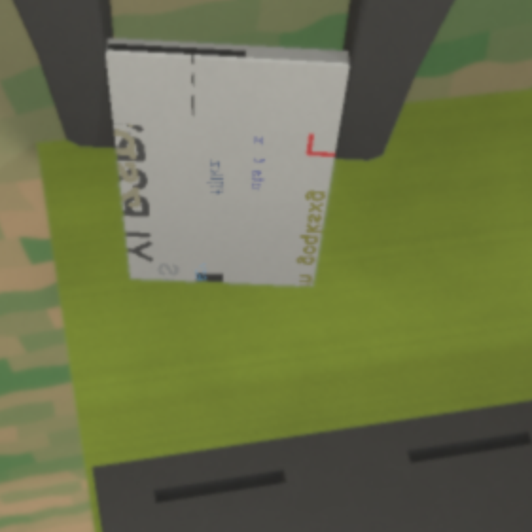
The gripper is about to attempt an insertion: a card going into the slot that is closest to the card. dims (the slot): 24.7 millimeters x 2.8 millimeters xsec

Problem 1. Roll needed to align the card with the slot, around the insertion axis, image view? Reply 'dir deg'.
ccw 12
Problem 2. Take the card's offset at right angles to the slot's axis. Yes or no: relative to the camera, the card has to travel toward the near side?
Yes
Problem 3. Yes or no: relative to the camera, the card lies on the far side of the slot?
Yes
